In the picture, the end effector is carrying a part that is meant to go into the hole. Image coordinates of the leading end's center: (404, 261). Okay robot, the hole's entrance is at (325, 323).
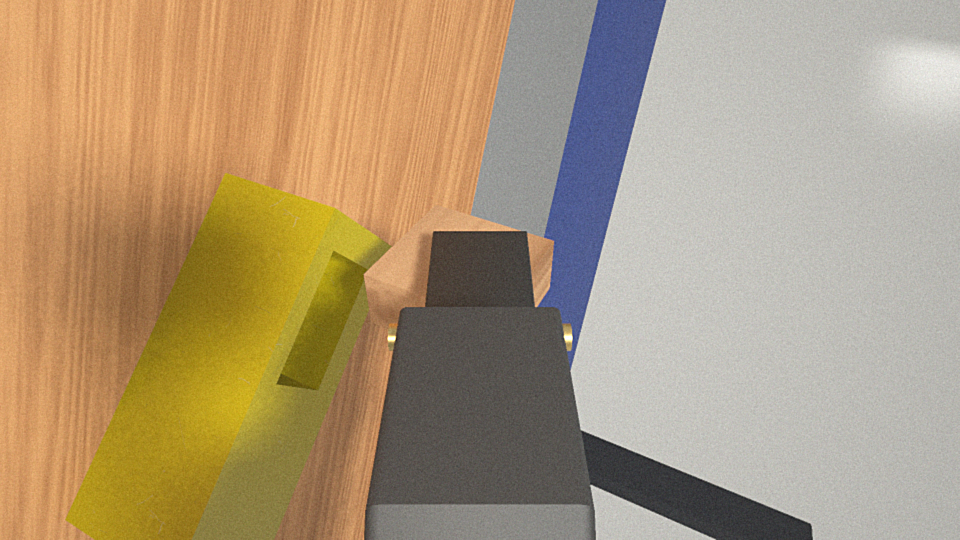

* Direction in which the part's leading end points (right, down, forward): [-0.88, -0.30, 0.36]
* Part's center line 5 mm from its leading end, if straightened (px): (420, 266)
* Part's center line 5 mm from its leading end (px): (420, 266)
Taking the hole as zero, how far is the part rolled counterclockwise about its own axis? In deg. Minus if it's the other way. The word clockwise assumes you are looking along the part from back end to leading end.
-38
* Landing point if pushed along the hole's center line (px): (348, 242)
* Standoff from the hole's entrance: 18 mm
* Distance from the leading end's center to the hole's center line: 23 mm
